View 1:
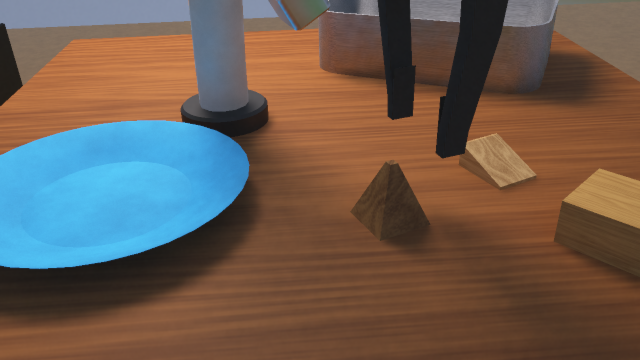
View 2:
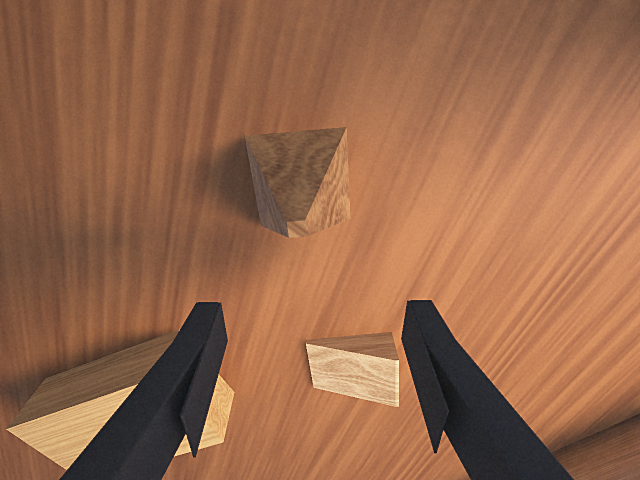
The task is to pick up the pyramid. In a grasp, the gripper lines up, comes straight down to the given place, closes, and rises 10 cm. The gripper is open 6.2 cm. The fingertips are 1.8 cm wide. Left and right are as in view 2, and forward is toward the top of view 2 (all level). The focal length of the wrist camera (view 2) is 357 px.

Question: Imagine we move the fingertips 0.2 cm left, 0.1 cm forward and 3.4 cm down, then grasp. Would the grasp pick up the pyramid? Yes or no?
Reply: No

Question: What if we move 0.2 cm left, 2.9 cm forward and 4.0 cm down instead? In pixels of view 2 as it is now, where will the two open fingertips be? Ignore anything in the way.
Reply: (231, 197) and (385, 197)

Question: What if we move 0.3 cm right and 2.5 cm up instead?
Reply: (215, 382) and (432, 380)

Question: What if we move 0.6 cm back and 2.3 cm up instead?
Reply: (210, 391) and (418, 389)

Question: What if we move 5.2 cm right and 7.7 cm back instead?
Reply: (362, 447) and (497, 445)

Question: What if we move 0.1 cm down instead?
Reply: (225, 320) and (403, 318)

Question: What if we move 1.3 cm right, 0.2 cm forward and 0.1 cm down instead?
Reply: (262, 314) and (441, 312)

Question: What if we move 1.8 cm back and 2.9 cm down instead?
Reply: (244, 306) and (384, 304)
